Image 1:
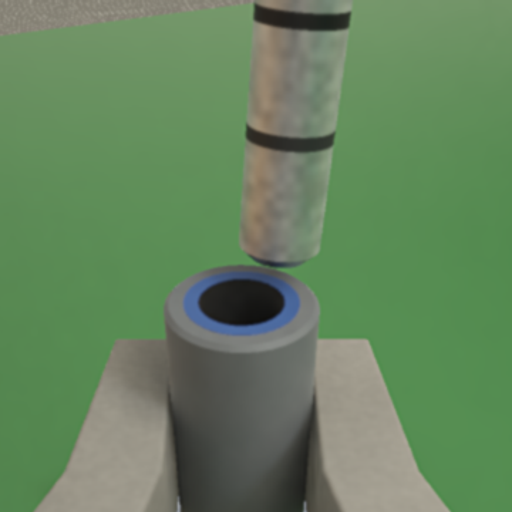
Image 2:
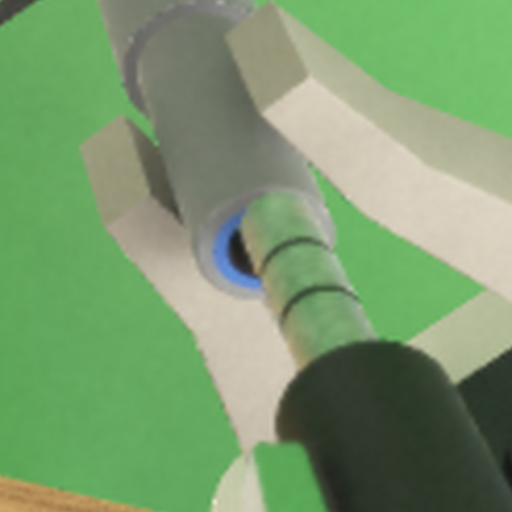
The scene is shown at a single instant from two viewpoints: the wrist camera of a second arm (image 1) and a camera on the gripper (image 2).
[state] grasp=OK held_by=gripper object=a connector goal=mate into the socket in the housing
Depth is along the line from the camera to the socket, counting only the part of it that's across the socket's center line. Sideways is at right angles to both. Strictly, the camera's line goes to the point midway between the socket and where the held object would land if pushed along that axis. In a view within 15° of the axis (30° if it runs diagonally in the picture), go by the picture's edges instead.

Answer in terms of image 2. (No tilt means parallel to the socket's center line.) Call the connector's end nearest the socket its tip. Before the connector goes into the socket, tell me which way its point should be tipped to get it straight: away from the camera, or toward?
Toward
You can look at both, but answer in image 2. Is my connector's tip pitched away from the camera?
Yes.
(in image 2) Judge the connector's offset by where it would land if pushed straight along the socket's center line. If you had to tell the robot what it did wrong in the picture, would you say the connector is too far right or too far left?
I'd say it's too far right.
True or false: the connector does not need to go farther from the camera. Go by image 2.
False
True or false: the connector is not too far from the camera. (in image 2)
True
